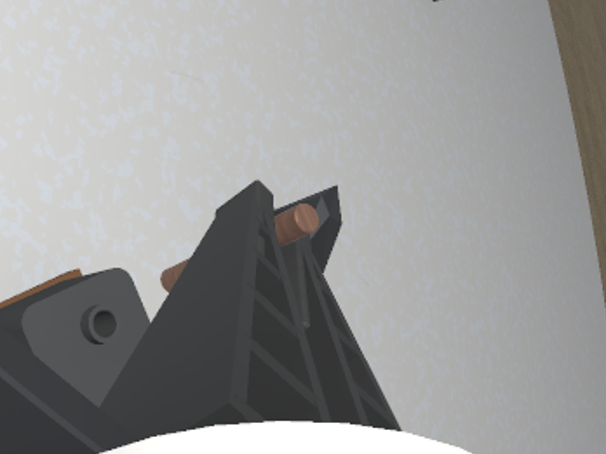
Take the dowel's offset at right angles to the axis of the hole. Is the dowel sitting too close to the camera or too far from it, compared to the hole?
Too far

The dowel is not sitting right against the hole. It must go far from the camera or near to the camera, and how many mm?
Near to the camera, by 10.2 mm.

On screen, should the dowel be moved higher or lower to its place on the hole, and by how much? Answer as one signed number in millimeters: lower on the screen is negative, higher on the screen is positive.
-7.3 mm

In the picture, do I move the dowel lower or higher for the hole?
Move it lower in the picture.

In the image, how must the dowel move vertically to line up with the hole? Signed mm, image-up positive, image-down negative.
-7.3 mm

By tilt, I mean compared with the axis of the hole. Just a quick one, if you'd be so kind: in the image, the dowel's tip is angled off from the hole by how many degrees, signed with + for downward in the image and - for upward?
+7°

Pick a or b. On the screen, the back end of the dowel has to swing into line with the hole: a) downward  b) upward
a

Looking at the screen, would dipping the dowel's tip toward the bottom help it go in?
No
